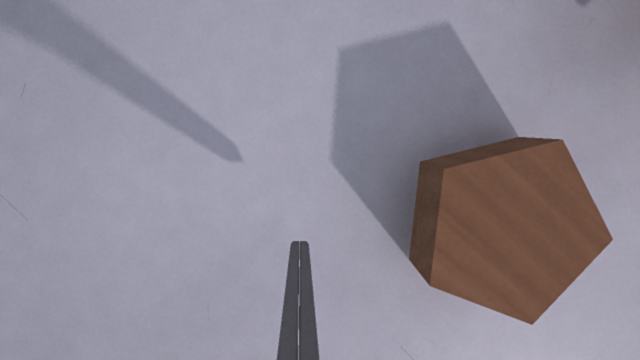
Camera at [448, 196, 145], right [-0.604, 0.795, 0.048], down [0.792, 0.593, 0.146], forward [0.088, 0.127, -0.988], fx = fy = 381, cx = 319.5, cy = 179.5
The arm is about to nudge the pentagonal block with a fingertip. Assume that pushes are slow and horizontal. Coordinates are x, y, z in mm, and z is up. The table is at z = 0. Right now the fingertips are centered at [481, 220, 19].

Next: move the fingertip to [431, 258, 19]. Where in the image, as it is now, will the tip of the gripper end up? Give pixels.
[474, 193]

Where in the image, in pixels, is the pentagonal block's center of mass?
[497, 223]

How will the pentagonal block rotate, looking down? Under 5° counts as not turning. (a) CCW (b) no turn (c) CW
c
